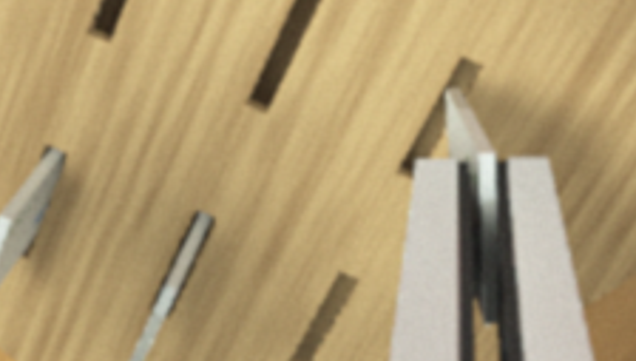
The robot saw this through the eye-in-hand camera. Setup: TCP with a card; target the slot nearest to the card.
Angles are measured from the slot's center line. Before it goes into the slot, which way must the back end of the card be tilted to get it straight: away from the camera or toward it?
The back end must be tilted 15° away from the camera.
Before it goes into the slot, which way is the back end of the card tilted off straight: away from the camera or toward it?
The back end is tilted 15° toward the camera.
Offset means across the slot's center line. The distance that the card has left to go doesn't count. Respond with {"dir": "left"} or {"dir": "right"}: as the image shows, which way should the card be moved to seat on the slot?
{"dir": "left"}
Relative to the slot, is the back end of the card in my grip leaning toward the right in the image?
Yes
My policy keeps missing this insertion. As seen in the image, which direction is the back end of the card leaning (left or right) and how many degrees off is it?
Right, 10 degrees
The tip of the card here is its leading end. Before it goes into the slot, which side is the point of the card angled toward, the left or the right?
It's angled toward the left.
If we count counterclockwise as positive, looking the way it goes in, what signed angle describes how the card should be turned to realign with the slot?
-28°
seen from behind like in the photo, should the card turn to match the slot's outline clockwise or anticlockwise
clockwise
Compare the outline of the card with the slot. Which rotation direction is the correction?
Clockwise
